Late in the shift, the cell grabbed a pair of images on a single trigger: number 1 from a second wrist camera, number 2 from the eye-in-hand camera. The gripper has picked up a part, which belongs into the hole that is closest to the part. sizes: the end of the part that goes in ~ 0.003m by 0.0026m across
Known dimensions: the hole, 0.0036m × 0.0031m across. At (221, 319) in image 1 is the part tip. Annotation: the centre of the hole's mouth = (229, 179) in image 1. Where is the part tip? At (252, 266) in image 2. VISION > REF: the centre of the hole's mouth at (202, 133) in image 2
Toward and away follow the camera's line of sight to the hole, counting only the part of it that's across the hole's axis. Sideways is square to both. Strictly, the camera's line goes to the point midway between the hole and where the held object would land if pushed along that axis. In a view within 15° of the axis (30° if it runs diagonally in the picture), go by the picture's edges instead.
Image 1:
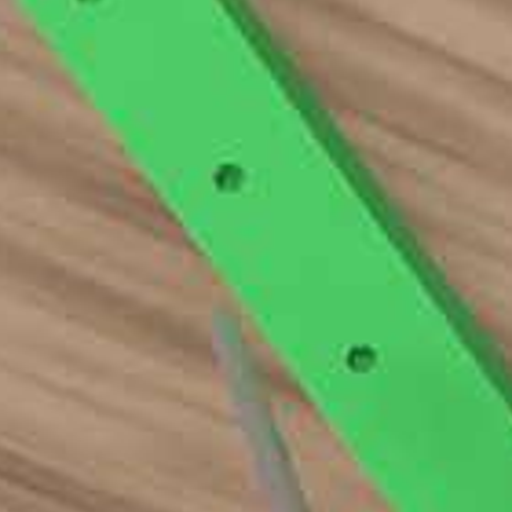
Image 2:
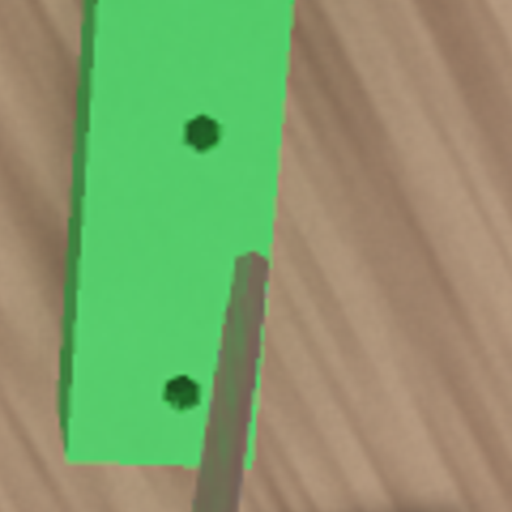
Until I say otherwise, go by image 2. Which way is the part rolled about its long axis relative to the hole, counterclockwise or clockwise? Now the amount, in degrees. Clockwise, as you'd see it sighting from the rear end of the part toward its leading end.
Can't tell exactly from this view: somewhere between 13° clockwise and 18° counterclockwise. I'd look again from closer, or from another side.

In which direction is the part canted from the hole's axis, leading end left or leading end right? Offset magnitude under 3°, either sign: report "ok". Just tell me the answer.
Right

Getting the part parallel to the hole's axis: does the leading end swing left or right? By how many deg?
10° left

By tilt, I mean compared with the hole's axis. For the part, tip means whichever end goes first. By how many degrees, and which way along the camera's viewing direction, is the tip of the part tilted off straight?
5° away from the camera

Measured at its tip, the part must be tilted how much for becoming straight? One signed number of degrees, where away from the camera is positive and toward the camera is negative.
-5°

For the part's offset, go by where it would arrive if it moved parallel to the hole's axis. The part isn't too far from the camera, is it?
No, it isn't.

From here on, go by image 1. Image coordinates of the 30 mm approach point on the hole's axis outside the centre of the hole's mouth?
(216, 297)

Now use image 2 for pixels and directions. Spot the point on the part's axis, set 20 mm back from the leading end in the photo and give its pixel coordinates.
(237, 365)

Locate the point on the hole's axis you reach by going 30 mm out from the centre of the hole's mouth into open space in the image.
(247, 258)

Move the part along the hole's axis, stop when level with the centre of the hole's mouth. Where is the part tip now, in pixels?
(201, 125)

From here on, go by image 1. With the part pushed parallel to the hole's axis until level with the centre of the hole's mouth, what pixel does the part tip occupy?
(235, 184)

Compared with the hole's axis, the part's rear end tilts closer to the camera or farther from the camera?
Closer

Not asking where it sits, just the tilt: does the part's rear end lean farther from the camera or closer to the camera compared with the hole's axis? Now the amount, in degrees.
7° closer
